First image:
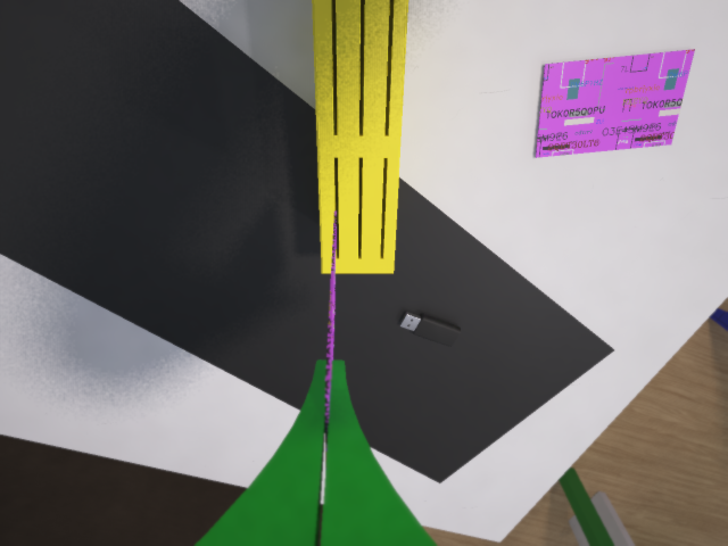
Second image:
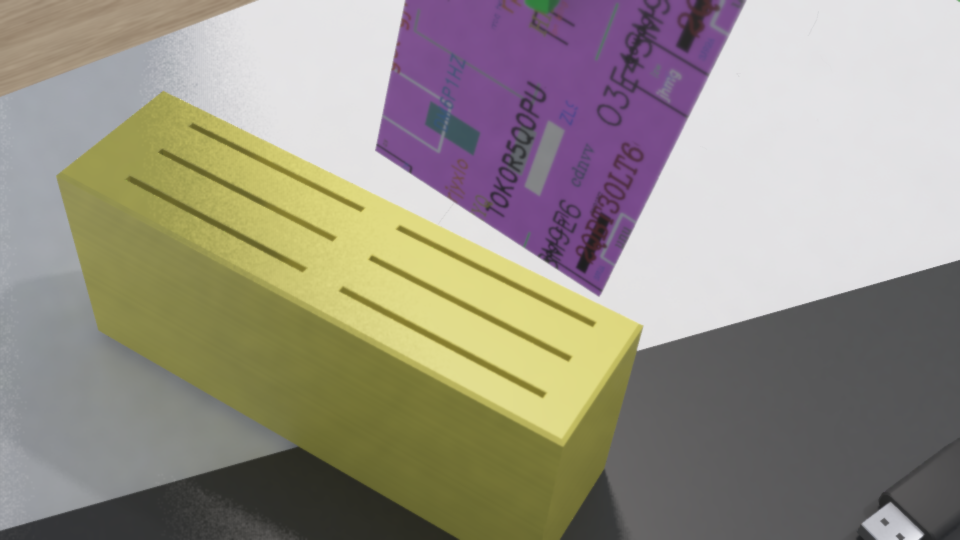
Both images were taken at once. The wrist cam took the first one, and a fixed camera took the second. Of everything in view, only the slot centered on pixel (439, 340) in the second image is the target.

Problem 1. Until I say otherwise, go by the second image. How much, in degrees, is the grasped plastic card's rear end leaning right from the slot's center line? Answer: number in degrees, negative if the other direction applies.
7.9
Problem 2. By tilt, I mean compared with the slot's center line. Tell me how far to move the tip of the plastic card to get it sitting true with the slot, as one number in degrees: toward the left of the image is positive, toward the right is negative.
-7.9°
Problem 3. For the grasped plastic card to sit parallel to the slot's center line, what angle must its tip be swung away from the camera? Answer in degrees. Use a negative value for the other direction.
-4.1
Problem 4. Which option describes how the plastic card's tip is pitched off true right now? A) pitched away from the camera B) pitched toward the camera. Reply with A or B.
A
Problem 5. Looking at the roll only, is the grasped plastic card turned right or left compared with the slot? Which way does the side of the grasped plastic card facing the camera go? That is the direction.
left
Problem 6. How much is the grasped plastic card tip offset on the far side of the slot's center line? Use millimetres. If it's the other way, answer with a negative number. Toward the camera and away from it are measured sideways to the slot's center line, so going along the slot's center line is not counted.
-4
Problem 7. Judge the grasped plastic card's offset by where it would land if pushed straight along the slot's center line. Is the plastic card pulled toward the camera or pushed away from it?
pulled
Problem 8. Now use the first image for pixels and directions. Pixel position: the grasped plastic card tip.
[334, 265]
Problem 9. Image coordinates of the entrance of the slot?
[336, 211]
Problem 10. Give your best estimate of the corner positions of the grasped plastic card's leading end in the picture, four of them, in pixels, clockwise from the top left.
[334, 213], [336, 213], [334, 309], [332, 309]
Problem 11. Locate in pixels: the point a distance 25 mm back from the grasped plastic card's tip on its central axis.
[332, 304]
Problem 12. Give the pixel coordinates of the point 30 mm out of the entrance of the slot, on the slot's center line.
[335, 234]
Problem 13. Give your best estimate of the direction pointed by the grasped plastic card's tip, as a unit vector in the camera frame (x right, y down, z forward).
[-0.03, -0.61, 0.79]
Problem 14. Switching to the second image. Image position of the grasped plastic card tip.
[485, 221]
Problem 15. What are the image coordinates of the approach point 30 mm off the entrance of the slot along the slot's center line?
[446, 251]
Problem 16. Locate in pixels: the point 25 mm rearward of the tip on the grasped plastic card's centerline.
[513, 136]
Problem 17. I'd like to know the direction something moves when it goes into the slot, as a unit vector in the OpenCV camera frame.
[-0.07, 0.66, 0.75]
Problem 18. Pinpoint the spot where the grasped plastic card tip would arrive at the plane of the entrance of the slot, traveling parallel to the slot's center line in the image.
[471, 356]
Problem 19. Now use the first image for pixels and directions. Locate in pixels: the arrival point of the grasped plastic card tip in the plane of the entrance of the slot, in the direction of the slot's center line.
[336, 226]
